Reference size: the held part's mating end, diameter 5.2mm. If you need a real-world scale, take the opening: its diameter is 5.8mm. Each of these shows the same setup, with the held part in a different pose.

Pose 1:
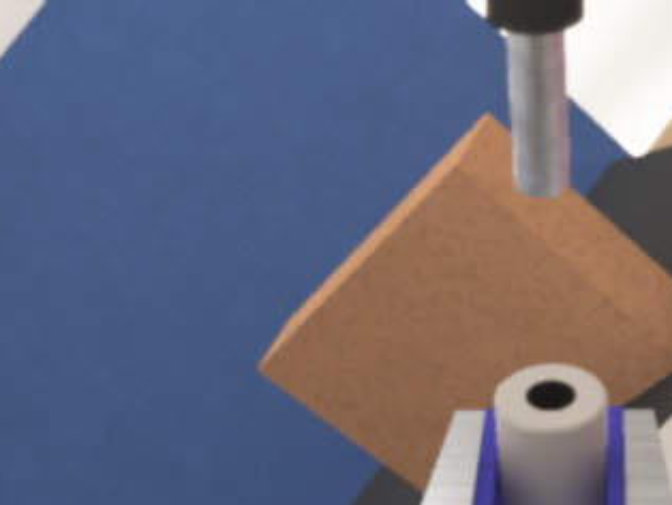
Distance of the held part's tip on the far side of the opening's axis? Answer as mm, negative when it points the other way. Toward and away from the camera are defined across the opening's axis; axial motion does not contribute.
-5.0

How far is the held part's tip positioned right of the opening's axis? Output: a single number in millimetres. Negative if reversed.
0.0

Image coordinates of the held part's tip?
x=542, y=185

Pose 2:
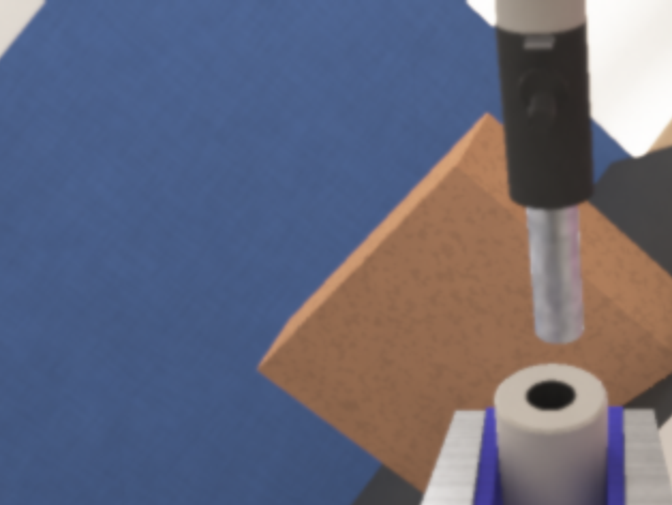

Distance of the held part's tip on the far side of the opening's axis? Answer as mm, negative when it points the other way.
-0.4

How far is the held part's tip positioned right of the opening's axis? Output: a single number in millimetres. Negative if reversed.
+1.3

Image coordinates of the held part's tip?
x=559, y=331

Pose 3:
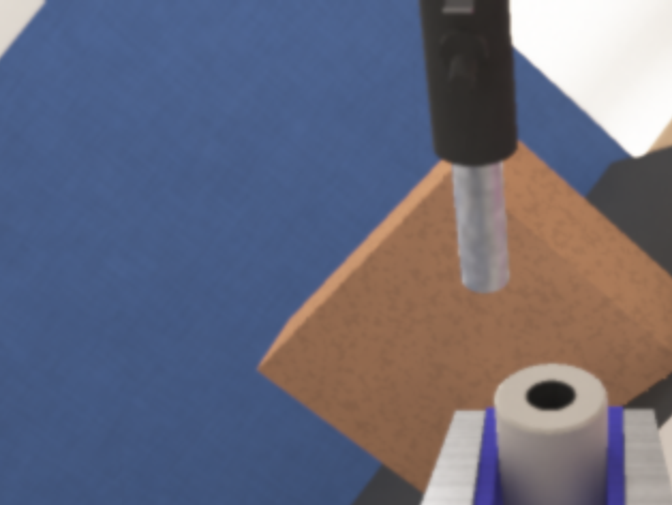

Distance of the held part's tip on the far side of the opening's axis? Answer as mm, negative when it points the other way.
+6.4

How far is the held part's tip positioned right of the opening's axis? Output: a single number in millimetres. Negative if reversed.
-6.5

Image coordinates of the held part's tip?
x=485, y=279

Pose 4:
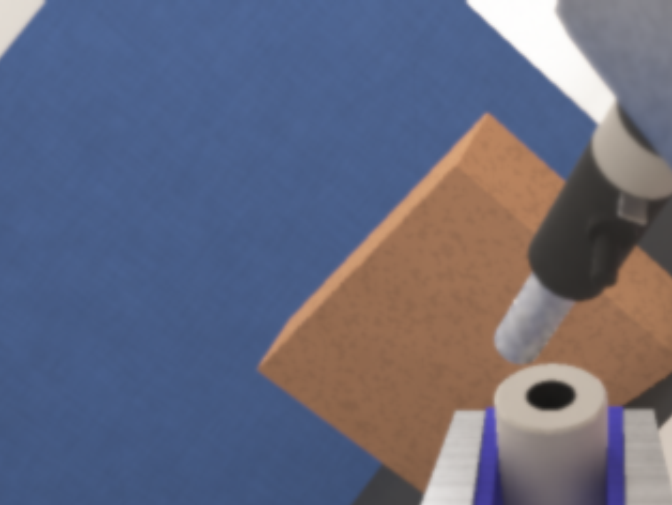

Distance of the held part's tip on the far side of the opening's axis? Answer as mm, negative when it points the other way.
-0.6

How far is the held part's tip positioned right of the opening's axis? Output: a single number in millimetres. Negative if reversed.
-3.5

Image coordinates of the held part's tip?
x=516, y=344

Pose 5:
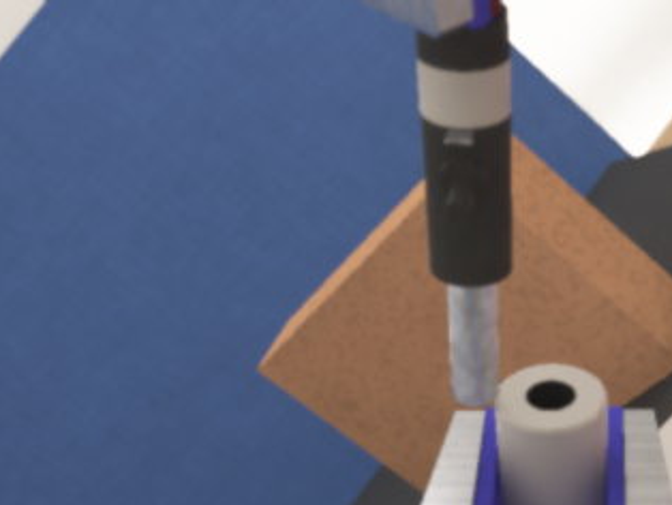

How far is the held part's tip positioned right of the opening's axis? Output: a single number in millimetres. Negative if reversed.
-8.4

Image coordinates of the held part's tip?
x=476, y=393

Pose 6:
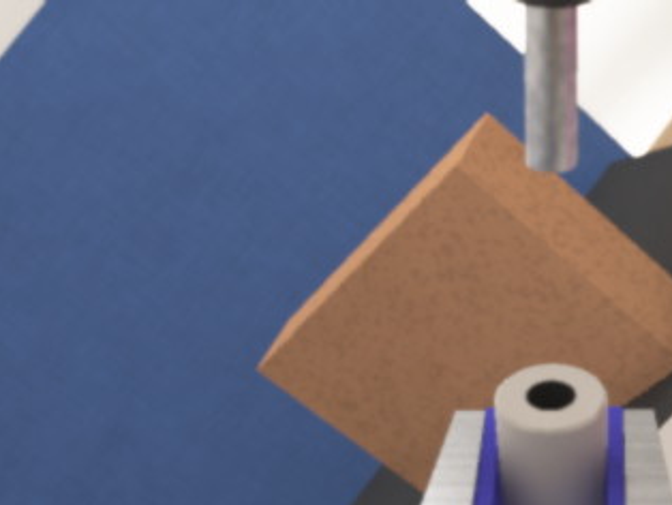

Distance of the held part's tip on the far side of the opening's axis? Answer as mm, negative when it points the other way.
+4.4

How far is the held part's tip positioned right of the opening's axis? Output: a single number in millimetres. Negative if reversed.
+1.0

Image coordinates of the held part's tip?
x=551, y=164

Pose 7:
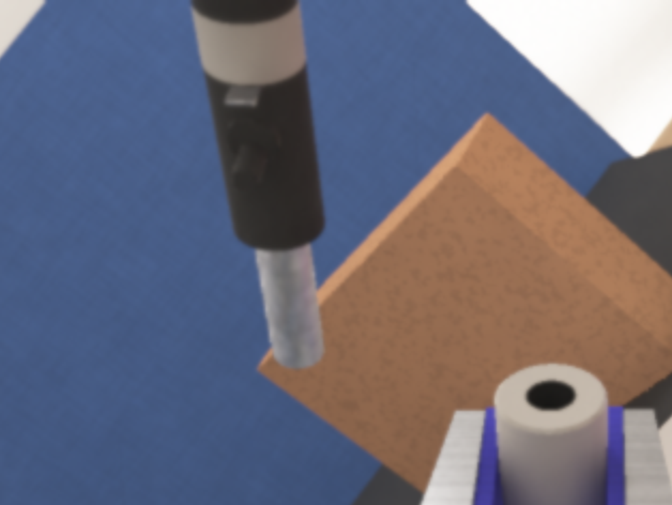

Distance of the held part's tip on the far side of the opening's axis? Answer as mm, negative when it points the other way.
-0.8

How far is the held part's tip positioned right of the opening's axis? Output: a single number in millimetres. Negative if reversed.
-26.5

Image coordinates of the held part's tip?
x=298, y=352

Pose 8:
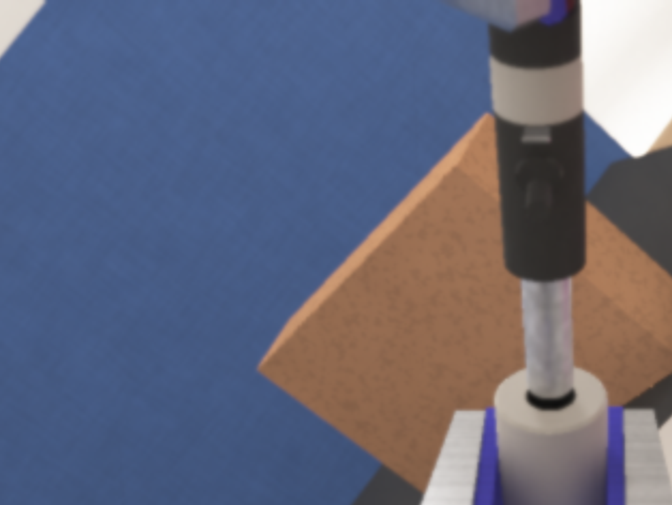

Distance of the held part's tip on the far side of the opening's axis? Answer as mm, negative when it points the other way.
0.0

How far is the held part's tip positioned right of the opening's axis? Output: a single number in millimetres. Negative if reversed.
0.0

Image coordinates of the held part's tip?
x=550, y=384
